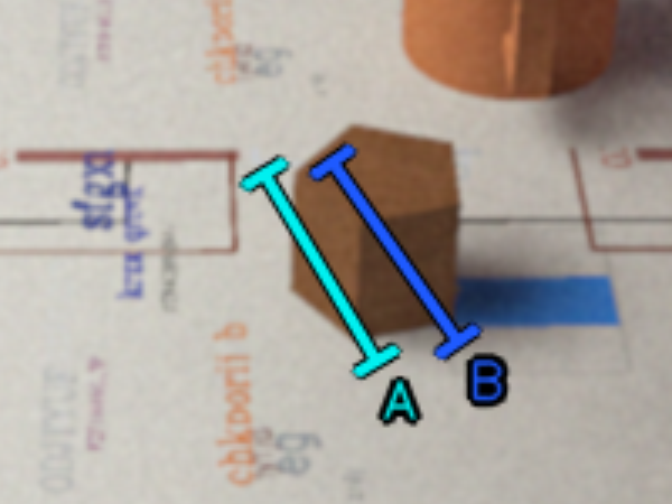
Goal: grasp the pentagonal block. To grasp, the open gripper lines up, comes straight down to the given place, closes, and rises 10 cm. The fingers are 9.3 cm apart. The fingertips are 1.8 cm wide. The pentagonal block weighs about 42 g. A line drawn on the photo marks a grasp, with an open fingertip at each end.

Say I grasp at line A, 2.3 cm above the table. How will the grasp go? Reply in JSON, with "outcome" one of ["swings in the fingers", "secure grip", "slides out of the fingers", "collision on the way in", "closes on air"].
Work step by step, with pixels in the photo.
Open fingertips: (264, 174) and (376, 361)
Way in: clear.
The fingers overlap it by 2.0 cm from their tips.
They meet a corner or a slope.
That's too steep for friction to hold.
Answer: {"outcome": "slides out of the fingers"}
